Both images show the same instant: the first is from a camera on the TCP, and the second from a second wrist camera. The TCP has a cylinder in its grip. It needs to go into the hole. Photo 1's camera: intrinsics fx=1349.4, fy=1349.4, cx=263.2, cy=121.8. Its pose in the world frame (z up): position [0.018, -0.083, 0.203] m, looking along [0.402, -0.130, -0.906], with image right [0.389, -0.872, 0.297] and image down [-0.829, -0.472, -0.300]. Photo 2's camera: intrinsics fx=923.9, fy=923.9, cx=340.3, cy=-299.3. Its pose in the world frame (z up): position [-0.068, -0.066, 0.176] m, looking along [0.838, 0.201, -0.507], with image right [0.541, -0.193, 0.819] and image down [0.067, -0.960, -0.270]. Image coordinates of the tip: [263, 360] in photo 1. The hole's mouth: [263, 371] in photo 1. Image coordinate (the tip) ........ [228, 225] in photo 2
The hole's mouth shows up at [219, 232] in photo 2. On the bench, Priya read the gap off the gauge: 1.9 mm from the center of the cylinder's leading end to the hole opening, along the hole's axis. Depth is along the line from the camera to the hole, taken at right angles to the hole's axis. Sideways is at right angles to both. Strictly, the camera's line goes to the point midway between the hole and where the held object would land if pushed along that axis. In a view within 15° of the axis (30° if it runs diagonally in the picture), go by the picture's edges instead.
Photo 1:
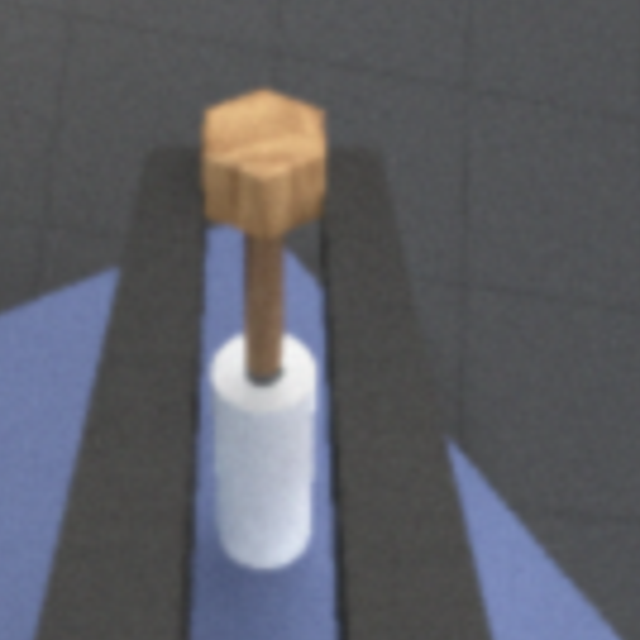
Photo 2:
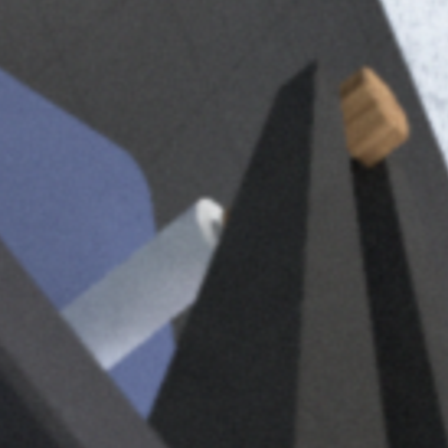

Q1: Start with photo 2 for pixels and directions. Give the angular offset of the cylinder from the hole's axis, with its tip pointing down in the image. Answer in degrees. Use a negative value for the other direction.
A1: 0
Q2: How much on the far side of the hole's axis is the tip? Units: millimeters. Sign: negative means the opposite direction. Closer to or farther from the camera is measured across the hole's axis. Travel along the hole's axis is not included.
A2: -0.1
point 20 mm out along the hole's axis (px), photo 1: [263, 244]
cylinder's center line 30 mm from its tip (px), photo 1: [263, 157]
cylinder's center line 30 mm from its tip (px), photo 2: [370, 112]
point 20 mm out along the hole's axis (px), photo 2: [313, 157]
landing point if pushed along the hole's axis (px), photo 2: [219, 232]
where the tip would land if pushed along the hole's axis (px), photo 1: [263, 372]
